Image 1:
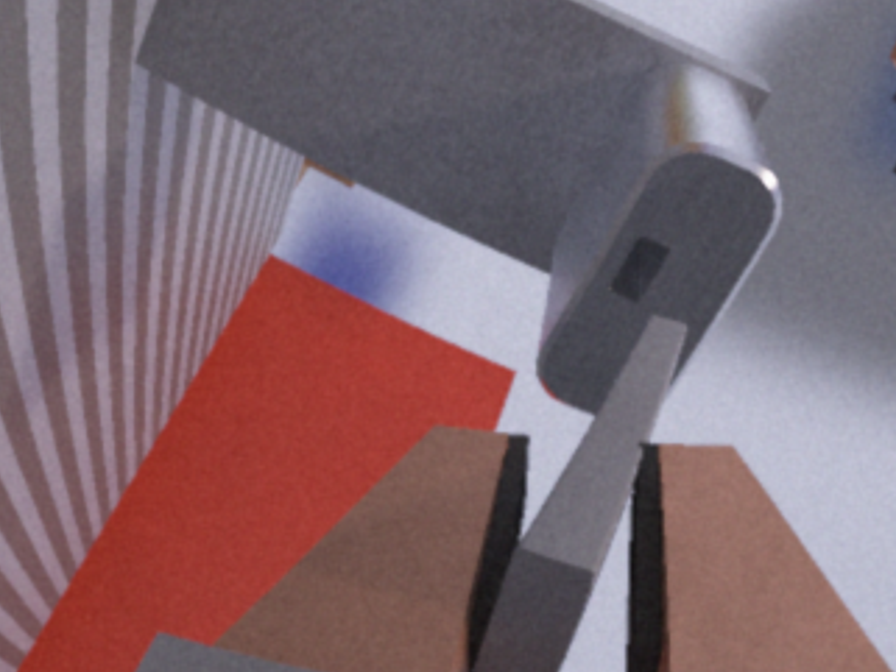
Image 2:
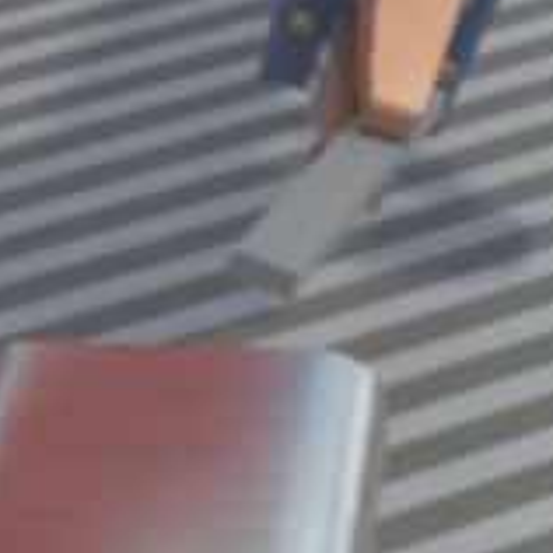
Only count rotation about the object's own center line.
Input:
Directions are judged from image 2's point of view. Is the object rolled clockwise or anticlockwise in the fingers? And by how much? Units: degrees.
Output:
Anticlockwise, 11.4°
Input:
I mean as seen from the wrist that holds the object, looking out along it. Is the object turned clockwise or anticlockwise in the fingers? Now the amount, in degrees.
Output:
Clockwise, 11.4°
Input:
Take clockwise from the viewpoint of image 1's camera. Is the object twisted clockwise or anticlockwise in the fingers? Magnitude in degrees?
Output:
Clockwise, 11.4°
